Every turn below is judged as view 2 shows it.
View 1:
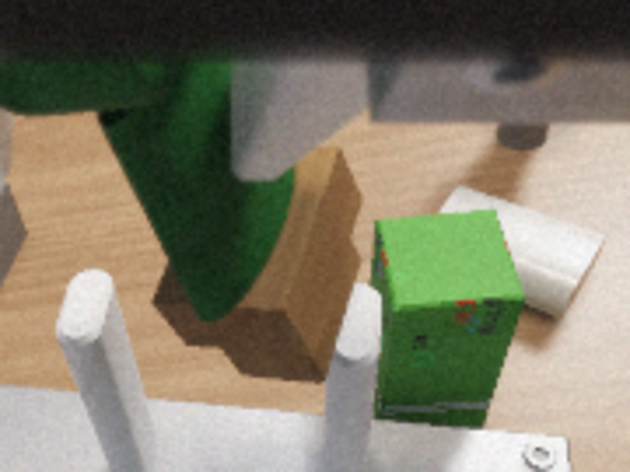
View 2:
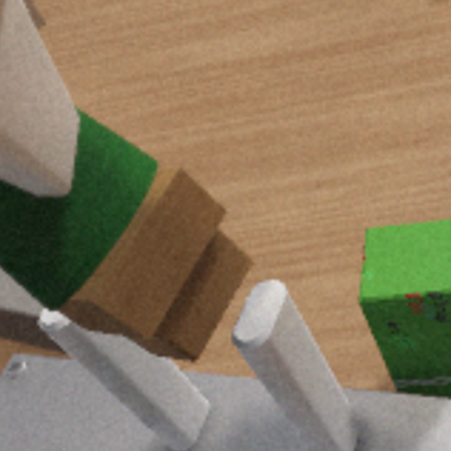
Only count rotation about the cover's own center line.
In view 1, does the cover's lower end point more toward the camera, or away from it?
Away
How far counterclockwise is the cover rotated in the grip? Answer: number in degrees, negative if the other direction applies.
-24
